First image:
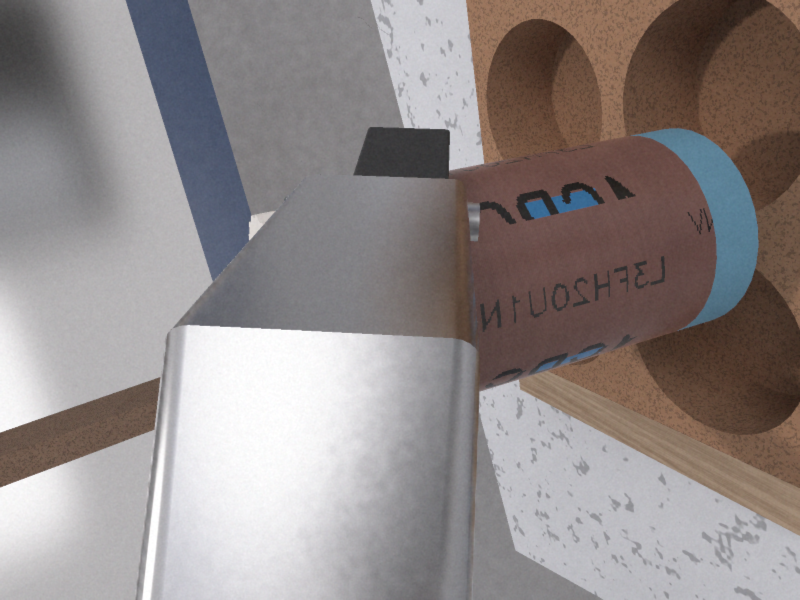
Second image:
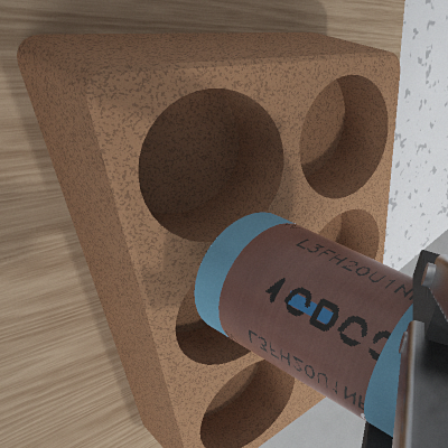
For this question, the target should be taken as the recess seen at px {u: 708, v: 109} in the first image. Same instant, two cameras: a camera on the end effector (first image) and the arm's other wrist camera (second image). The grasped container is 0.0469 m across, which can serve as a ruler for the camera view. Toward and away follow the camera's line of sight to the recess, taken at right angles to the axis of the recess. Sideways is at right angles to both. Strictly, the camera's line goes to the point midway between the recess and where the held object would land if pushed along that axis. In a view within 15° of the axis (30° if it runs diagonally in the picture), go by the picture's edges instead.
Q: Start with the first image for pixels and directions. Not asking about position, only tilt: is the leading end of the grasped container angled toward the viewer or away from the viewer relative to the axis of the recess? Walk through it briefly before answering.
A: If it were straight, the grasped container would be seen about 42° from end-on
It's seen about 49° from end-on
Its tail end leans 49 - 42 = 7° away from the viewer, so its leading end points toward the viewer
Final answer: Toward
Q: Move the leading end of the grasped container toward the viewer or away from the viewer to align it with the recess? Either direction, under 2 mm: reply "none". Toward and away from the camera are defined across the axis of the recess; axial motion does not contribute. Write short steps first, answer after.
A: The first image: leading end at (684, 225), recess at (708, 109)
The second image: leading end at (245, 270), recess at (238, 309)
Let g be the gap along the axis, d the offset away from the first image's camera, and s the offset downward in the first image
s ≈ 24.5 mm
In the first image it looks 10.1 mm out along the axis: 0.62 g + 0.78 d - 0.08 s = 10.1
In the second image it looks -12.6 mm across the axis (down is positive): -0.97 d - 0.23 s = -12.6
Solving: g = 10.4 mm, d = 7.2 mm
Final answer: Toward
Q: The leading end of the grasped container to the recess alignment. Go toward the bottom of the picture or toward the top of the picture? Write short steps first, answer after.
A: Leading end at (684, 225), recess at (708, 109)
Gap along the axis ≈ 10.7 mm
Pushed straight in, it lands at (713, 214)
Its miss has a component of 101.2 px toward the bottom of the picture
Scale that way ≈ 4.12 px/mm
Offset = 101.2 / 4.12 = 24.6 mm
Final answer: Up
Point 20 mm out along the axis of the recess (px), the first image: (649, 126)
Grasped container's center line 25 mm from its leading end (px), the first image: (598, 247)
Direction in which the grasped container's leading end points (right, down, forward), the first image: [0.92, -0.23, 0.31]
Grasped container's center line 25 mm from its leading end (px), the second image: (297, 297)
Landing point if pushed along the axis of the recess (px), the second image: (228, 258)
